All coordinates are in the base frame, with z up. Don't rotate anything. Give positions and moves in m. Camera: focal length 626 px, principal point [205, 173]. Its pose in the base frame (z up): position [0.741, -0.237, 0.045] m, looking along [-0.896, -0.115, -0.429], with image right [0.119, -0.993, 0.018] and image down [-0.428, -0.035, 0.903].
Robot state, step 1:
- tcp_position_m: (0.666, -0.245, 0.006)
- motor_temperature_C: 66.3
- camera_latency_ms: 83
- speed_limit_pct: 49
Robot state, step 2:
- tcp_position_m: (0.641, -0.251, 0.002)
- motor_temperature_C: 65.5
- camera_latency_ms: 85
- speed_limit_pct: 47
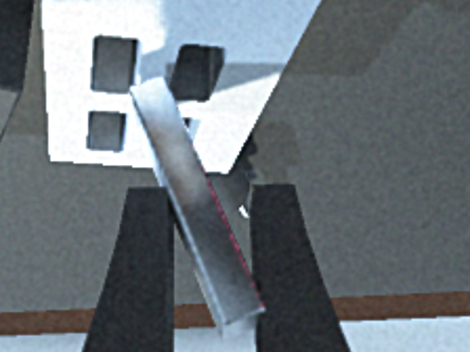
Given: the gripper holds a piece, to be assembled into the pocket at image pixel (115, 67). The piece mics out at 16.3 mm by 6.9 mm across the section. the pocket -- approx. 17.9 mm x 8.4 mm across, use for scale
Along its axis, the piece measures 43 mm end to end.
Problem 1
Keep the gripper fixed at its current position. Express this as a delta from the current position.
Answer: (0.000, 0.000, 0.000)
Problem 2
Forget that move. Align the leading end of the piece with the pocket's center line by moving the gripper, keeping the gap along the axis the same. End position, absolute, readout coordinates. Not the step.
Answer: (0.647, -0.245, 0.002)
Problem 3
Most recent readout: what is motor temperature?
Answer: 65.5 C
